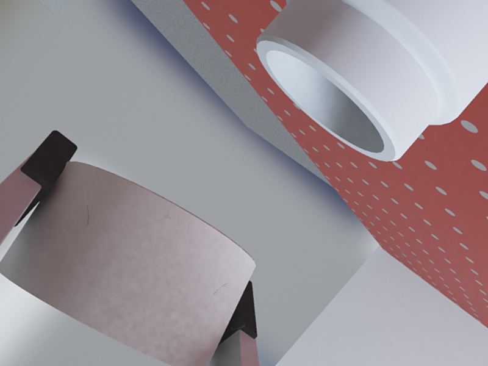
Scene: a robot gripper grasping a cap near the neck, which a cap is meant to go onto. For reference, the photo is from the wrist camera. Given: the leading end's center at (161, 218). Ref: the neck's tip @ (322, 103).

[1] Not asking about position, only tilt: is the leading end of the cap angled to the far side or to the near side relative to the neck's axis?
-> far side
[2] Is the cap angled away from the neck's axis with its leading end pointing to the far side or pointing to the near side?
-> far side
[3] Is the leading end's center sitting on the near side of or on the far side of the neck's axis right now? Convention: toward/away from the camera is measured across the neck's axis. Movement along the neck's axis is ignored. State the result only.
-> near side
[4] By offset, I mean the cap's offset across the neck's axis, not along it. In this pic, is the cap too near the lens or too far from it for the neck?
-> Too near
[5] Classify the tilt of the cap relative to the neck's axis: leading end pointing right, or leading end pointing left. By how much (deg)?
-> left, 12°
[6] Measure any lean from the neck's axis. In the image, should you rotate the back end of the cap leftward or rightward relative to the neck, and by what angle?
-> Leftward, 12°
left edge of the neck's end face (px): (256, 46)
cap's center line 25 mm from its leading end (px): (111, 306)
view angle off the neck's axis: 76°
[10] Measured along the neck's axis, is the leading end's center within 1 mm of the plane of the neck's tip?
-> no
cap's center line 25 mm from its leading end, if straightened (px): (98, 290)
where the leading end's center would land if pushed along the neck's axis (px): (291, 68)
